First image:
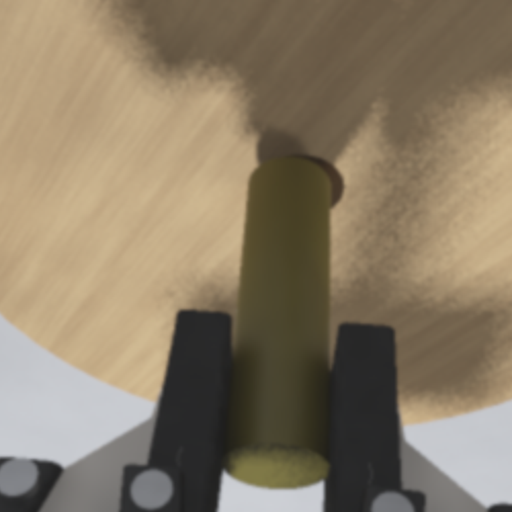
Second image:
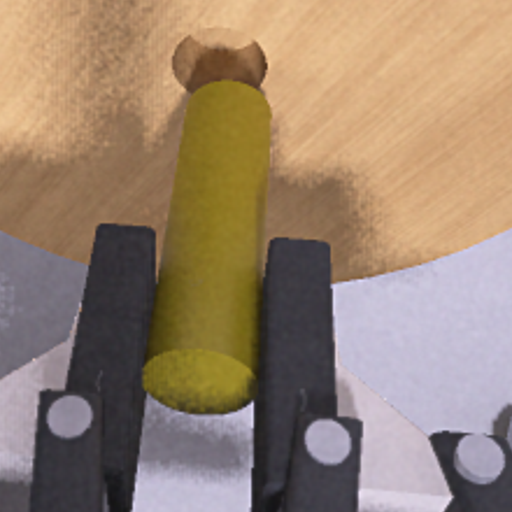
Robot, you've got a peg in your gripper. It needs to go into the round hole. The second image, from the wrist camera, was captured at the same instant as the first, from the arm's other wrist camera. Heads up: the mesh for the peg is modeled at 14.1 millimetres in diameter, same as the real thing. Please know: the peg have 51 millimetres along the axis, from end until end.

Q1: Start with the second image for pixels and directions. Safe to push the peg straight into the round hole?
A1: Not yet. Tilt the peg's back end 2° further from the camera, pivoting on its leading end. Shift the peg 2 mm to the left and 5 mm nearer to the camera. Then guide it straight in.
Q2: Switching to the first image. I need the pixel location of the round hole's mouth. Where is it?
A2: x=301, y=187
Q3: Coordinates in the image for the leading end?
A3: x=289, y=186
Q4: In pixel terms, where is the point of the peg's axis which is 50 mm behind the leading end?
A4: x=275, y=462
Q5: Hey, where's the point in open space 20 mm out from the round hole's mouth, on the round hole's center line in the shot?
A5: x=296, y=271
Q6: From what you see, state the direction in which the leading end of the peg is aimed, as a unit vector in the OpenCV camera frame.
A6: [0.07, -0.77, 0.64]
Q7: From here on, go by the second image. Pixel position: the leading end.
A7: x=228, y=115
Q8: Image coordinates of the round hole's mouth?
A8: x=219, y=66
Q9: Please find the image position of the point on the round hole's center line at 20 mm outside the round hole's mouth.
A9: x=210, y=151
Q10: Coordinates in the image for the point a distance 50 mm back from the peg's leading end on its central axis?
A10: x=199, y=379
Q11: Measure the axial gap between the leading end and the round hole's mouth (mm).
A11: 6 mm
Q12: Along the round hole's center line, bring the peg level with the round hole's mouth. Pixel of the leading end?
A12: x=230, y=92
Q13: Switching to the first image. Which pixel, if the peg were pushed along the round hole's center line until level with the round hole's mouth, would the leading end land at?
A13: x=290, y=164
